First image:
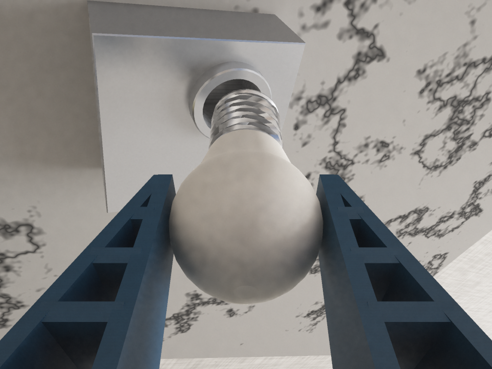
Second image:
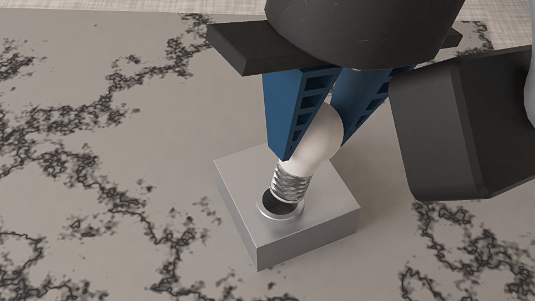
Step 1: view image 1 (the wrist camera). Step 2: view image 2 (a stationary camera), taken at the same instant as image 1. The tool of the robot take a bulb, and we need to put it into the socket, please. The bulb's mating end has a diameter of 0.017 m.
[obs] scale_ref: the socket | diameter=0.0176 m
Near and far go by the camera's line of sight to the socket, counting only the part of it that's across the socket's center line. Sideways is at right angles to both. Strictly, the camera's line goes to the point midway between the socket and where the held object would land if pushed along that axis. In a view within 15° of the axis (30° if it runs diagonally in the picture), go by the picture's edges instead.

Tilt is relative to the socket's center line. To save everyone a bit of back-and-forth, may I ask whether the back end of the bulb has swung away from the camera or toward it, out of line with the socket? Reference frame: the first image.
Toward
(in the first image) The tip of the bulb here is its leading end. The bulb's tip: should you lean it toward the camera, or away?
toward
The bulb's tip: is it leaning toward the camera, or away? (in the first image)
away
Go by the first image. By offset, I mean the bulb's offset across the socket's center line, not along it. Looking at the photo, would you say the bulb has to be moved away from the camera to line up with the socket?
Yes
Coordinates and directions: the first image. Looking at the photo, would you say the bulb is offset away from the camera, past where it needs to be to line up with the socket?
No
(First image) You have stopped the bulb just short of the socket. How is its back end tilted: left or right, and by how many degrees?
Left, 17°
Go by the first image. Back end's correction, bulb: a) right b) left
a
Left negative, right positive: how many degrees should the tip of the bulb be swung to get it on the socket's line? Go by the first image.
-17°
